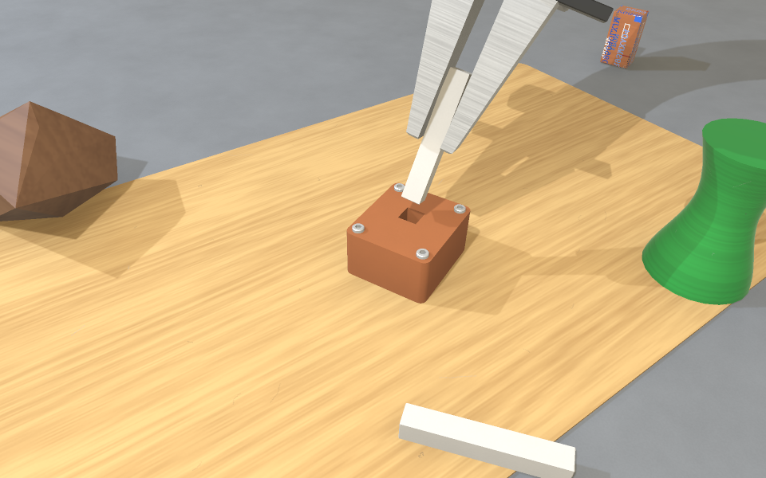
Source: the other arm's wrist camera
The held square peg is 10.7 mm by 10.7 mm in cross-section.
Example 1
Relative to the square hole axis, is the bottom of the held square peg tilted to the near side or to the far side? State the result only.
Near side

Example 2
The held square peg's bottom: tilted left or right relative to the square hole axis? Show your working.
Bottom at [412, 198]
50 mm back along its center line: [446, 110]
If it were straight, that would be at [418, 114]
The difference has a component of 28.1 px right
At about 2.03 px/mm, that's 28.1 / 2.03 = 13.8 mm
Its upper end leans asin(13.8 / 50) = 16° that way, so its bottom points left
So: Left

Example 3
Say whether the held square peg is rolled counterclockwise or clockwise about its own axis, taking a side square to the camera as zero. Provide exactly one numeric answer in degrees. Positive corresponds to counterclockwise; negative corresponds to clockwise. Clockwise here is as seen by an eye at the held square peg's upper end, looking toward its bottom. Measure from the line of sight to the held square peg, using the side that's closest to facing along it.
-12

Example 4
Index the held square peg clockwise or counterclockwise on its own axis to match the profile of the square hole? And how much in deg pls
Clockwise, 7°

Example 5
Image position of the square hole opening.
[411, 215]

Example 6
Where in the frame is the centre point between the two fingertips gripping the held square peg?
[432, 142]

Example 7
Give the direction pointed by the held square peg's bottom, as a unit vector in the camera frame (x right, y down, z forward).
[-0.32, 0.87, 0.38]

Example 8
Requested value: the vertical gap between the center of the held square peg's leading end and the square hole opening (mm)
11.3 mm

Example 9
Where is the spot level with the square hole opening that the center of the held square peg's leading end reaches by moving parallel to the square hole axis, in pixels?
[411, 215]
